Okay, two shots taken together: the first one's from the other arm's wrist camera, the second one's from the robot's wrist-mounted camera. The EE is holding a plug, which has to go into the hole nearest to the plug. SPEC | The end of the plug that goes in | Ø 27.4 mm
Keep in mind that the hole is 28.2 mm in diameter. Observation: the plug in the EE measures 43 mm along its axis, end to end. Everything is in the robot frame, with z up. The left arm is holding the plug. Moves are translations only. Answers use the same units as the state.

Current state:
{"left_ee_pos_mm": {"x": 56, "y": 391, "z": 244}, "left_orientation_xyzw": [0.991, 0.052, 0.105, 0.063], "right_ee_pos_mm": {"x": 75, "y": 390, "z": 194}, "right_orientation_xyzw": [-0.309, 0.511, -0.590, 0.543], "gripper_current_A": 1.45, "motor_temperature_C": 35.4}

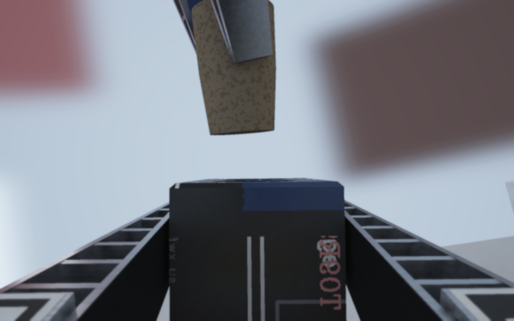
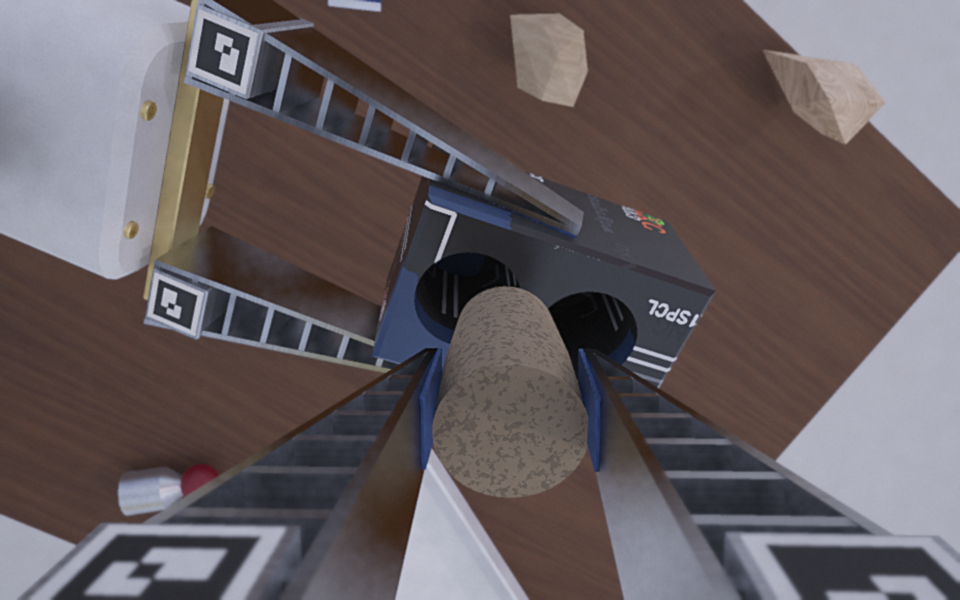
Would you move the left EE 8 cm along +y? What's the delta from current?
{"x": 0, "y": 80, "z": 0}
